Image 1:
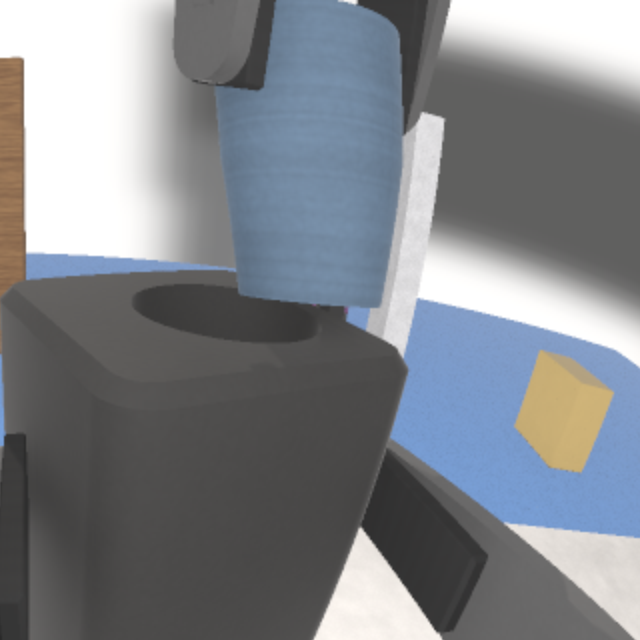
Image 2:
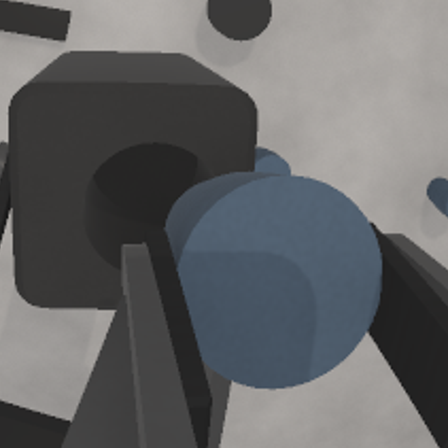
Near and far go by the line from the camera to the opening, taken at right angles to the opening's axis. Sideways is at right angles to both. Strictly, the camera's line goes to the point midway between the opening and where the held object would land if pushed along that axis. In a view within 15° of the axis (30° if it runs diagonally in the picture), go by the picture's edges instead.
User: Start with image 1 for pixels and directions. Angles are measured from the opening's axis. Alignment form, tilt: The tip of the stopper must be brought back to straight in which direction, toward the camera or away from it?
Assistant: The tip must be brought back 10° away from the camera.
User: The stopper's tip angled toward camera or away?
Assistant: toward
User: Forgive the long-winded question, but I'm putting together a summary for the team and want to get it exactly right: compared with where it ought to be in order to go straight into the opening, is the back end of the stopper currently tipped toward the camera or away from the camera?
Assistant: Away
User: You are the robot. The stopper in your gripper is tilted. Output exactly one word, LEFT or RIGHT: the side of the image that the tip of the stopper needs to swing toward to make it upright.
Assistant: LEFT
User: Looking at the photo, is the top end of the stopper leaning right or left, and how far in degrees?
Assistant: Left, 6°
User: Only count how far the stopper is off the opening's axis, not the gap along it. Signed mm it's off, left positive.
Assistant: -9 mm
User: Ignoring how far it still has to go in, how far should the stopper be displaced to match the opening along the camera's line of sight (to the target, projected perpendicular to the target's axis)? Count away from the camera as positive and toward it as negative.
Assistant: -5 mm
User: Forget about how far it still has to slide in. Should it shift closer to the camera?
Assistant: Yes
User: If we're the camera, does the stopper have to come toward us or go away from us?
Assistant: toward us
